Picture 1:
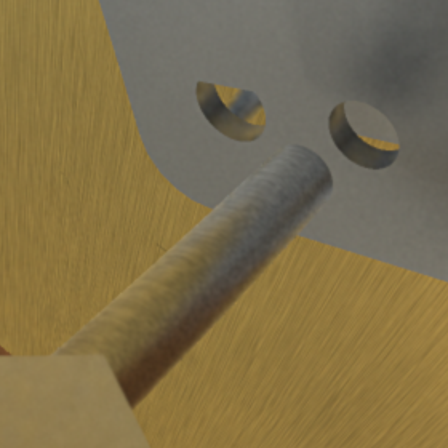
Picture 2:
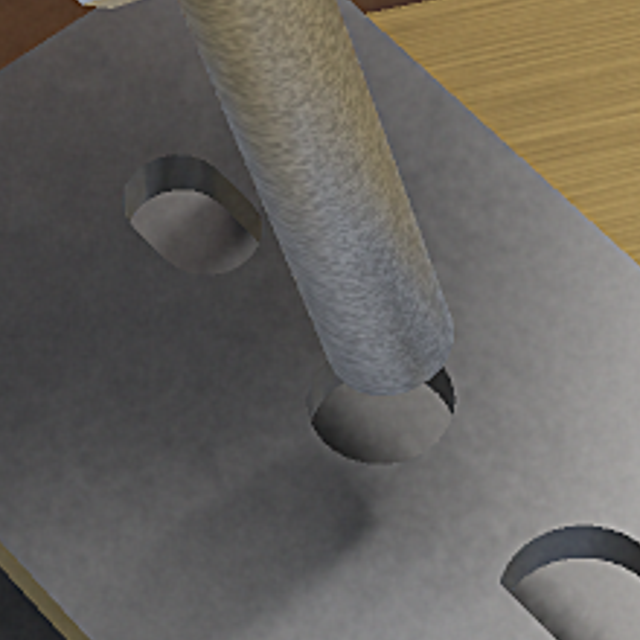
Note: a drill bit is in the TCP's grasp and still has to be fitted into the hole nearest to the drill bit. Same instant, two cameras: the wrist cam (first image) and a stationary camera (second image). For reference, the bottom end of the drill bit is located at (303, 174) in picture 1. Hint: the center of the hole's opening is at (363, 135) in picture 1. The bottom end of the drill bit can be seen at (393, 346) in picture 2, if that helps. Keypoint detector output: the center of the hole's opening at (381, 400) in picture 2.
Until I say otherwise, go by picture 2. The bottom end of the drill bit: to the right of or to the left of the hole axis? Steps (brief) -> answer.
Leading end at (393, 346), hole at (381, 400)
Gap along the axis ≈ 10.1 mm
Pushed straight in, it lands at (396, 431)
Its miss has a component of 13.8 px right
Scale that way ≈ 15.39 px/mm
Offset = 13.8 / 15.39 = 0.9 mm
=> right

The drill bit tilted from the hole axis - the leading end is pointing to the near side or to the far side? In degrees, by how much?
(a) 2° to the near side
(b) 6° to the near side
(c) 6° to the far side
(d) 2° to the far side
d

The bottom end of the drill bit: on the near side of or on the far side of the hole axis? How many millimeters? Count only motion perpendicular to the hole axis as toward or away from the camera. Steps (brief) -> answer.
Picture 2: leading end at (393, 346), hole at (381, 400)
Picture 1: leading end at (303, 174), hole at (363, 135)
Let g be the gap along the axis, d the offset away from picture 2's camera, and s the offset to the right in picture 2
s ≈ 0.9 mm
In picture 2 it looks 3.4 mm out along the axis: 0.53 g + 0.84 d = 3.4
In picture 1 it looks 7.7 mm out along the axis: 0.71 g + 0.02 d + 0.71 s = 7.7
Solving: g = 10.0 mm, d = -2.3 mm
=> near side, 2.3 mm

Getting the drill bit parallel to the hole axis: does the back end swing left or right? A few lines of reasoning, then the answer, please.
Leading end at (393, 346)
30 mm back along its center line: (287, 75)
If it were straight, that would be at (382, 53)
The difference has a component of 96.5 px left
At about 17.82 px/mm, that's 96.5 / 17.82 = 5.4 mm
Its back end leans asin(5.4 / 30) = 10° that way, so its leading end points right
=> right

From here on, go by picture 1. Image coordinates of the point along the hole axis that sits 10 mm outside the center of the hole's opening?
(322, 184)

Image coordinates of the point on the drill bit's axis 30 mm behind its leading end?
(151, 326)

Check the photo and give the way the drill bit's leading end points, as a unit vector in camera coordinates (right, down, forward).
[0.66, -0.46, 0.59]

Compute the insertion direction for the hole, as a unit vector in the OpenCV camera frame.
[0.68, -0.58, 0.45]

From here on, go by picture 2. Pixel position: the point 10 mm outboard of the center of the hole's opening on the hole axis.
(377, 315)

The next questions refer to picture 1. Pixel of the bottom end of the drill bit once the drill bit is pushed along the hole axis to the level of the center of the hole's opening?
(345, 126)

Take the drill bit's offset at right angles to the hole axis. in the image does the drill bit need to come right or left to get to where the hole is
right

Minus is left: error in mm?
-2.4 mm

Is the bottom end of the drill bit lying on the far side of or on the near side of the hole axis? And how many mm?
far side, 0.9 mm

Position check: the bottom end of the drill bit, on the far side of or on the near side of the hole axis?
far side
